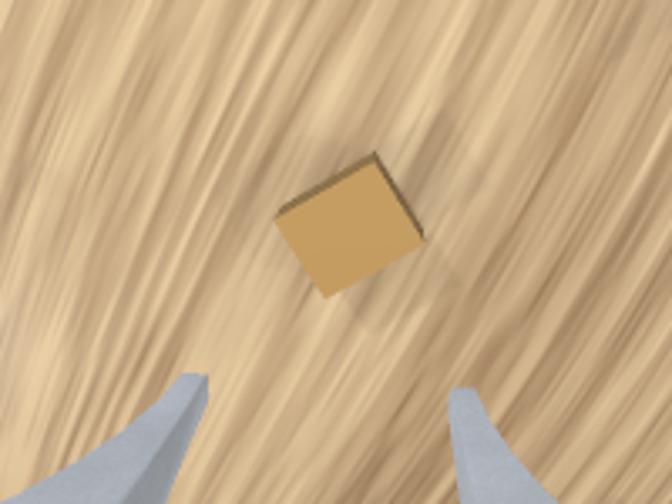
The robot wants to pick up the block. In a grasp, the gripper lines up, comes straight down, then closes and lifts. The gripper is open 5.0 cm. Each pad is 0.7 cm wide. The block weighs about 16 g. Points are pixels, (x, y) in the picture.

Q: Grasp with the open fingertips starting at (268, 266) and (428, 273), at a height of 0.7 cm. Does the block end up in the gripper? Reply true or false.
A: false
